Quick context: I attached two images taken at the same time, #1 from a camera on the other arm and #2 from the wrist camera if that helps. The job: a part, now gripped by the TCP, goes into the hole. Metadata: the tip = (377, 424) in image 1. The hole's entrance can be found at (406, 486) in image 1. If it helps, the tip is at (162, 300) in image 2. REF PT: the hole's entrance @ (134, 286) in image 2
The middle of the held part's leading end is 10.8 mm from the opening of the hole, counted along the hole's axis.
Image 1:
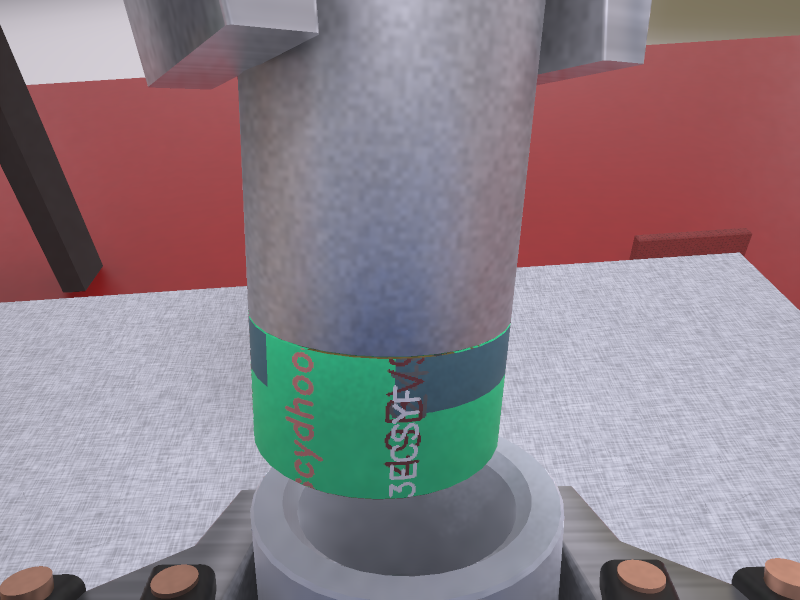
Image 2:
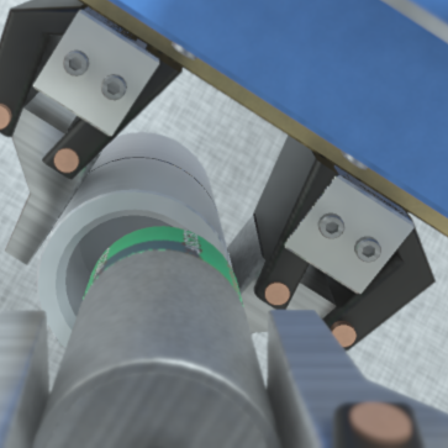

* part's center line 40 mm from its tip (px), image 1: (390, 17)
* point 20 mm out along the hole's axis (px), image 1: (405, 330)
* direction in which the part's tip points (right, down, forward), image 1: [-0.04, 0.95, 0.31]
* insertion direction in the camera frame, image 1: [0.01, 0.97, 0.26]
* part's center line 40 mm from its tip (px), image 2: (158, 432)
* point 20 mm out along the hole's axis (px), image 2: (130, 339)
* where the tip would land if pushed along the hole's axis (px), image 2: (162, 275)
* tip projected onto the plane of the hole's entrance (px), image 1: (379, 511)
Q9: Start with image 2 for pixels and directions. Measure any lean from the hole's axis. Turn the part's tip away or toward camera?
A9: toward
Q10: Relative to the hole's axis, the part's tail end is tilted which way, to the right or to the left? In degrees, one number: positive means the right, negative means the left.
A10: -1
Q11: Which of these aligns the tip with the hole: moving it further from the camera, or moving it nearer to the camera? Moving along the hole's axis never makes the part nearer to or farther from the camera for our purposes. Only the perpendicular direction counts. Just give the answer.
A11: further
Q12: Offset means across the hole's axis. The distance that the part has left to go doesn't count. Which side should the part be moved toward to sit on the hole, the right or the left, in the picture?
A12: left
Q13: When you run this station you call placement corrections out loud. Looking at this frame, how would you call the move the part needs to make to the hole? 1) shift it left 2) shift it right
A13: 1
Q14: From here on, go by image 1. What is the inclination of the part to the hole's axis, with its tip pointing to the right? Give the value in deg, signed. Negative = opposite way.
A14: -3
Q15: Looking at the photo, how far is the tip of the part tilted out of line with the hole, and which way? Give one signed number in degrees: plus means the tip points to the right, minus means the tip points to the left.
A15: -3°
